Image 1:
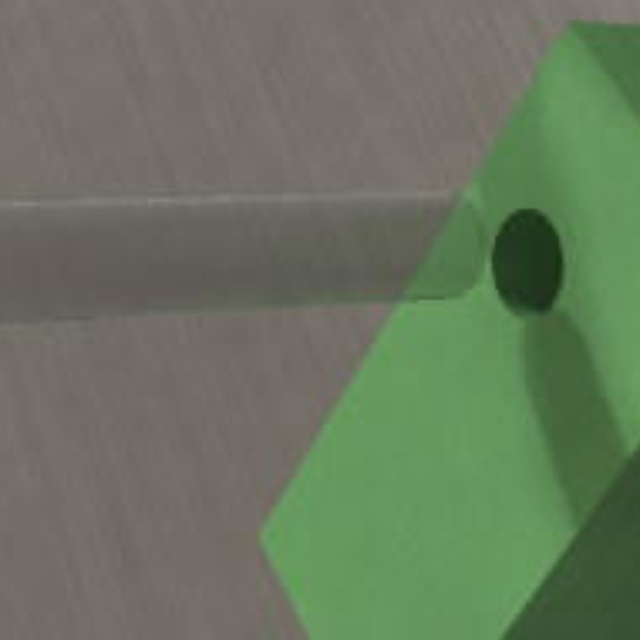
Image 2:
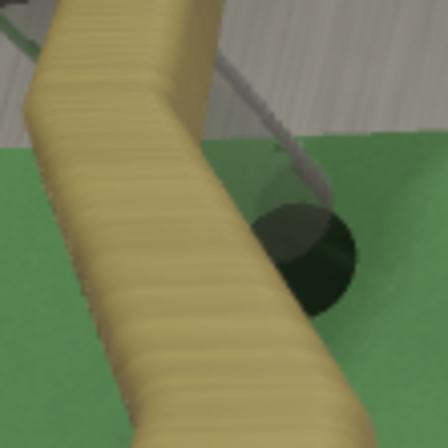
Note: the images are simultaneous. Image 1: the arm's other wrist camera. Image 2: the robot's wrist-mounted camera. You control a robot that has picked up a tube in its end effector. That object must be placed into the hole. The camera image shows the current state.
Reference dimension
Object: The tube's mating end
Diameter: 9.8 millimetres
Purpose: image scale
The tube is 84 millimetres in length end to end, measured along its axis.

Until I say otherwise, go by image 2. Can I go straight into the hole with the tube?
Not yet. Shift the tube 3.0 mm down in the image. Then push it straight in.
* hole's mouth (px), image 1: [527, 264]
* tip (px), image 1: [457, 244]
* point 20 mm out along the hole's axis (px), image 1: [352, 270]
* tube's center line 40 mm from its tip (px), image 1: [69, 261]
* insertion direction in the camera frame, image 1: [0.78, 0.00, 0.62]
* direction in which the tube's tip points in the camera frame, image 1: [0.79, -0.01, 0.61]
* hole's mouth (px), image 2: [296, 261]
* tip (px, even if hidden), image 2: [278, 209]
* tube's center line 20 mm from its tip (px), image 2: [217, 146]
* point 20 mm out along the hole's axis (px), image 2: [242, 203]
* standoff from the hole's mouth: 6.4 mm
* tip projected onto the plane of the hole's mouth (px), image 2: [294, 228]
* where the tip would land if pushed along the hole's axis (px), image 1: [511, 243]
